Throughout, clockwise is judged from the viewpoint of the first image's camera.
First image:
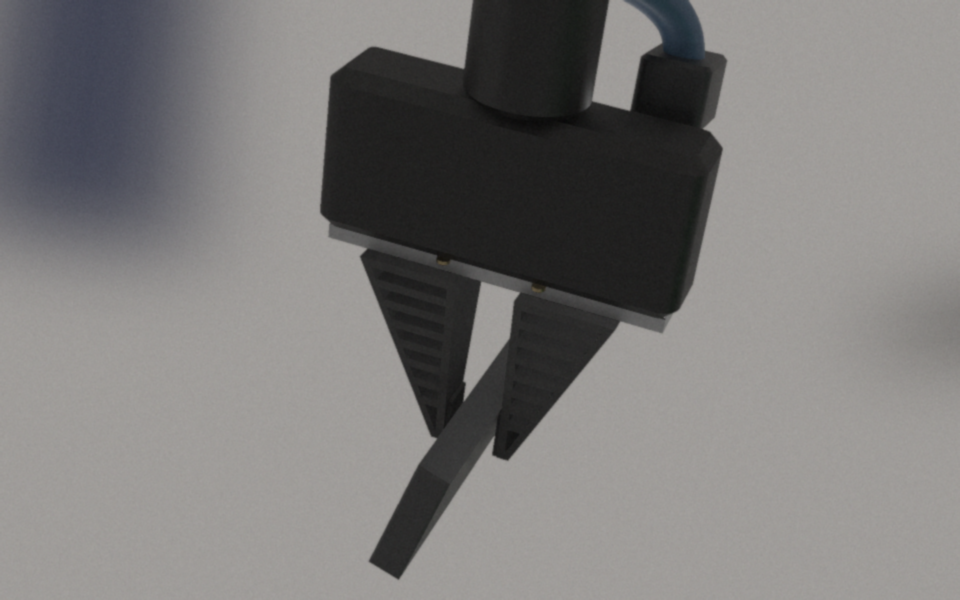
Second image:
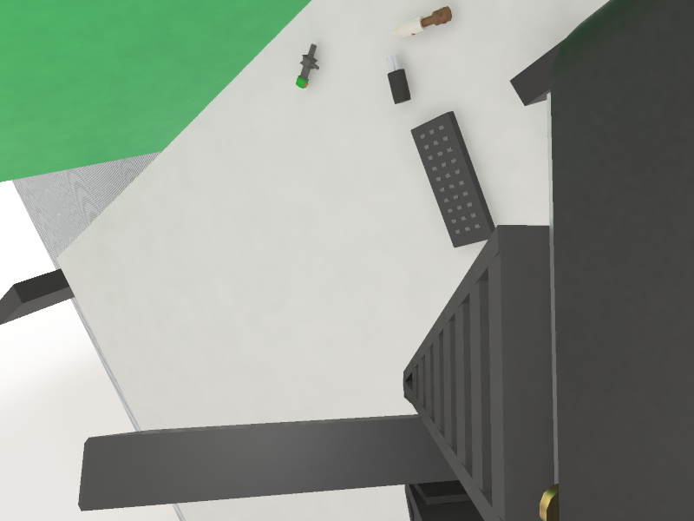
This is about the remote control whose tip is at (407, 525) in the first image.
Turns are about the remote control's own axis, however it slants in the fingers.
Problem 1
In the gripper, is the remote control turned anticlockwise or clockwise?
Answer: clockwise
